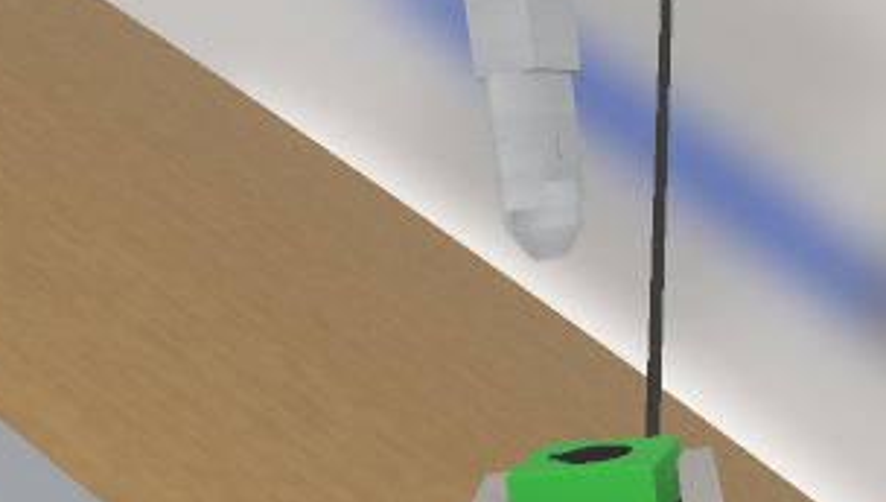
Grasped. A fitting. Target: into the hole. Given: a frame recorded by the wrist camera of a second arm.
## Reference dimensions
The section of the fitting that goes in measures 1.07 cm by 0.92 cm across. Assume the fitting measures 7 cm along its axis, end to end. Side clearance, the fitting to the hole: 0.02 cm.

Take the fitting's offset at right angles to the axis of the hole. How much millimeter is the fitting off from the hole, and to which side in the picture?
2.1 mm to the left
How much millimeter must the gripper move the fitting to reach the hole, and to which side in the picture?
2.1 mm to the right
